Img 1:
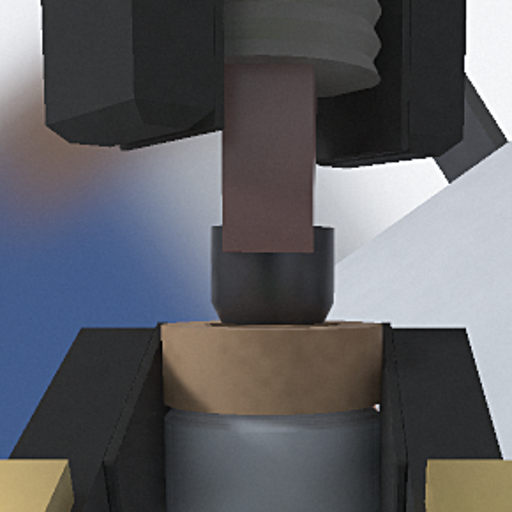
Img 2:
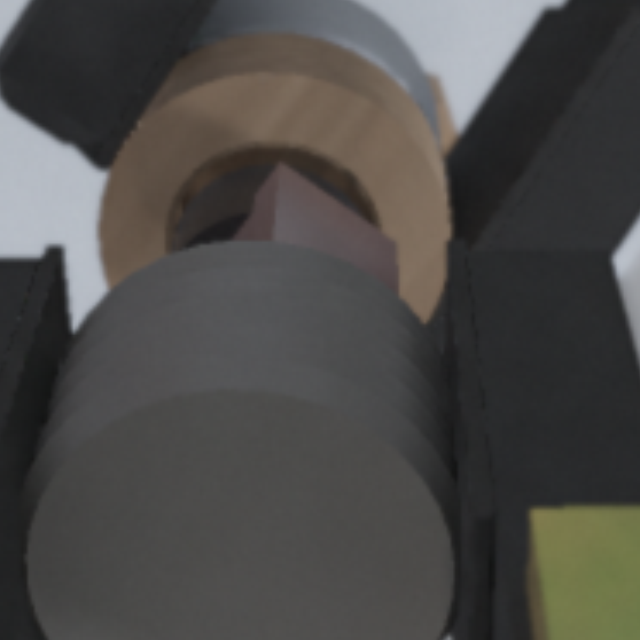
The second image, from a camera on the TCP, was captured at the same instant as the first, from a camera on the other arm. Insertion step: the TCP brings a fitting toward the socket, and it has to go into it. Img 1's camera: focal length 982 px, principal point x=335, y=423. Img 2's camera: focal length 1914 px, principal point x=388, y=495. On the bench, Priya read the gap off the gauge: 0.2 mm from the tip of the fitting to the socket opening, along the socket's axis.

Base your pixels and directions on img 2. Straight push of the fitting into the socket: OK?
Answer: Yes. It's lined up and straight, so guide it straight in.
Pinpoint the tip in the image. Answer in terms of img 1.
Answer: x=272, y=322
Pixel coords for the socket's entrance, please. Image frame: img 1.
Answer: x=272, y=324
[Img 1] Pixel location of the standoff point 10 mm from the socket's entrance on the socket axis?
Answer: x=272, y=238
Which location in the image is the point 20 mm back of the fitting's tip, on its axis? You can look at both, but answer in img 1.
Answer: x=272, y=148
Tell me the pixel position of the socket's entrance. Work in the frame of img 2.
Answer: x=274, y=244
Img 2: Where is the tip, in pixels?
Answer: x=273, y=245
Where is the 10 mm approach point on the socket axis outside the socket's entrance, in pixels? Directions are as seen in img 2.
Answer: x=268, y=303
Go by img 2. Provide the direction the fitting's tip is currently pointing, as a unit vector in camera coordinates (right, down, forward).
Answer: [-0.01, -0.51, 0.86]
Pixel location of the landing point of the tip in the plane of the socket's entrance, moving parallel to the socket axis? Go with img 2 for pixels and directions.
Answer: x=274, y=244
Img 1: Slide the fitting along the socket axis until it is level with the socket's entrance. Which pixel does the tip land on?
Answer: x=272, y=324
